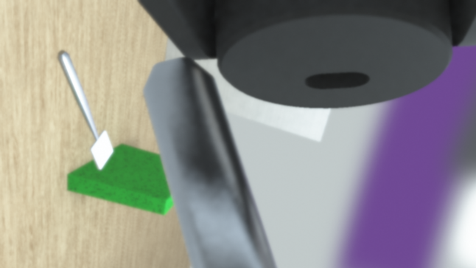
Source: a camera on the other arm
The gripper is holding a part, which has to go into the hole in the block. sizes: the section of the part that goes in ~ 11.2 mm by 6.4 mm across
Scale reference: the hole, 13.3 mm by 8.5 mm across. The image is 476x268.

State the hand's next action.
Tilt the part's rear end 14.7° left and 12.9° away from the camera, pivoting on its leading end. Turn it 7.5° counterclockwise, as seen from its rear end. Shift the part 28.6 mm right and 7.5 mm away from the camera. Then guide it straight in.
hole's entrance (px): x=337, y=81
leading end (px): x=174, y=66
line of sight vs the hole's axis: 69.1°
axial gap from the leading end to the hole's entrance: 1.2 mm
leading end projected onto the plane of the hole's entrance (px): x=173, y=59
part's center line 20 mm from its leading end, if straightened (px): x=179, y=188
